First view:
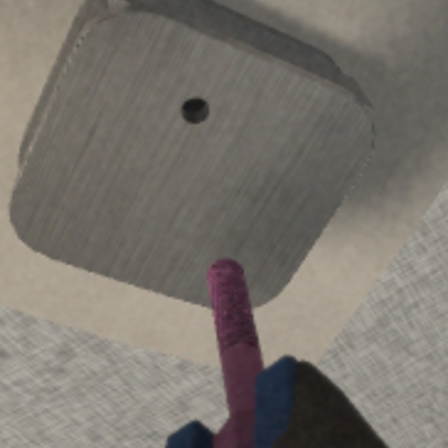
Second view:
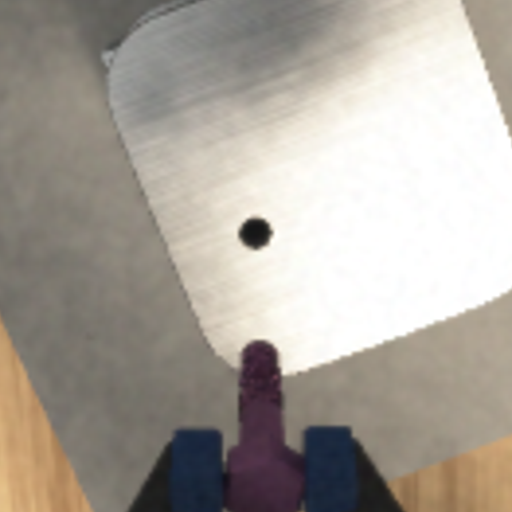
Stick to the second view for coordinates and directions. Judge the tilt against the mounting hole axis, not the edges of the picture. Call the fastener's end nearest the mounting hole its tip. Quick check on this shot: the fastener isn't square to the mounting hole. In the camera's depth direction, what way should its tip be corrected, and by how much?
Away from the camera, 2°
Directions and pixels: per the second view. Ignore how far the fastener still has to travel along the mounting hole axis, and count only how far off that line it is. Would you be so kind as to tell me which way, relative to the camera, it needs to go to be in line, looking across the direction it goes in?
Toward the camera
